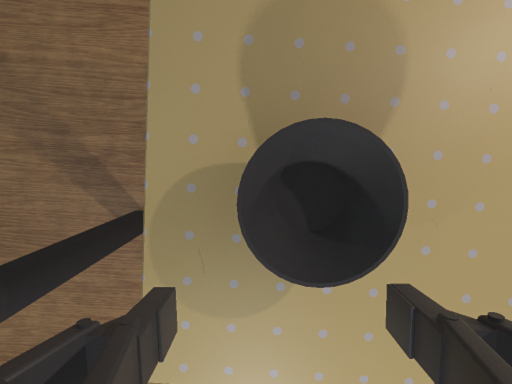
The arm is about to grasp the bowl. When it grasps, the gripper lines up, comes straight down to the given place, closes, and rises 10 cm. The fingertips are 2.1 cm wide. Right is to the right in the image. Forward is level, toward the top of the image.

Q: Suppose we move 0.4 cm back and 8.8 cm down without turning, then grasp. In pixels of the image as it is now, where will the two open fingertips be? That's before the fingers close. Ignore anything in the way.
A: [208, 255] and [335, 253]

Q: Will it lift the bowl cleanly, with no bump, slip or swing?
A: No
